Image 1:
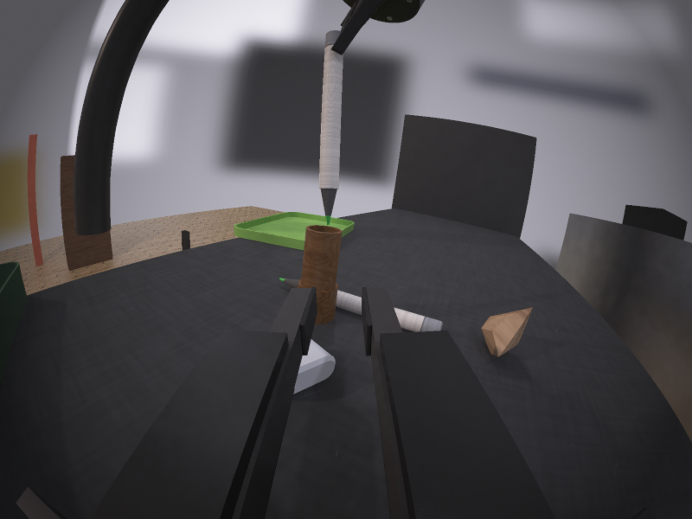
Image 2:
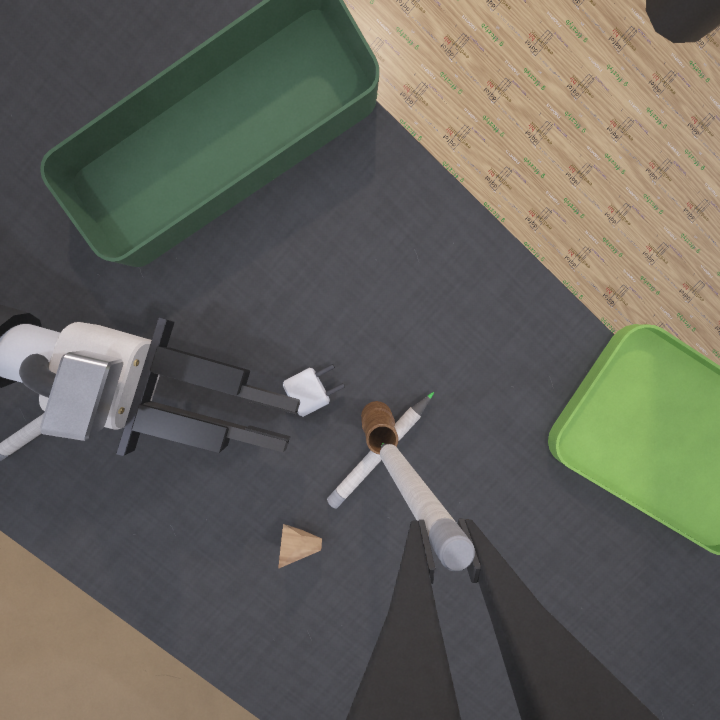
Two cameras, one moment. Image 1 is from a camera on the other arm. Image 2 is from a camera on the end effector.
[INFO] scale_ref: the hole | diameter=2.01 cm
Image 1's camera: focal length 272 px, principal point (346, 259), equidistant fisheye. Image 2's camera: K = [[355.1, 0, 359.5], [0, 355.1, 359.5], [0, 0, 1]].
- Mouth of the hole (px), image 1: (324, 228)
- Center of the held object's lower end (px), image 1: (328, 224)
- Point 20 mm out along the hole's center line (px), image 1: (327, 198)
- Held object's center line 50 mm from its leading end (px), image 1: (330, 147)
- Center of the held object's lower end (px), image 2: (382, 443)
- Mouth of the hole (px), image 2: (382, 439)
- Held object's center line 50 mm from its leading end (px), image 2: (398, 467)
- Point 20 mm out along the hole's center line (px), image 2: (384, 449)
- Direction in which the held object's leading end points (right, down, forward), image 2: [-0.12, -0.04, 0.99]
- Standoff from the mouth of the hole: 3 mm
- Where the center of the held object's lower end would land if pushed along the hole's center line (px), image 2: (382, 442)
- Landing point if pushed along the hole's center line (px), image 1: (327, 229)
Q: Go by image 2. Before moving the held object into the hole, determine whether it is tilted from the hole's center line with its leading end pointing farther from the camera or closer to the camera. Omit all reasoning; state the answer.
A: Farther
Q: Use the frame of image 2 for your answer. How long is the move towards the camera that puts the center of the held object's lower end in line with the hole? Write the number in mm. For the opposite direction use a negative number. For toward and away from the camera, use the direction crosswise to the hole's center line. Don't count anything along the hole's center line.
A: 2
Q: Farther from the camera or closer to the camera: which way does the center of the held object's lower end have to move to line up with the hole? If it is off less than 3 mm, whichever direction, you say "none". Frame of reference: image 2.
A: none
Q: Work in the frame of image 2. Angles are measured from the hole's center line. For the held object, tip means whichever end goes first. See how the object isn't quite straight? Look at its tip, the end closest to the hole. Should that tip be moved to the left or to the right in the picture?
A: Right
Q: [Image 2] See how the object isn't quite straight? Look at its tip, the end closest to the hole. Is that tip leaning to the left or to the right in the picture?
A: Left
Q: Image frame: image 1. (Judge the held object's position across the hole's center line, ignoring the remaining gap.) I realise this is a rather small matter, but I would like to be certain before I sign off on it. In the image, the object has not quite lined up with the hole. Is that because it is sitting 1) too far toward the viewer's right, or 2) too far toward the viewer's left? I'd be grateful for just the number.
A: 1
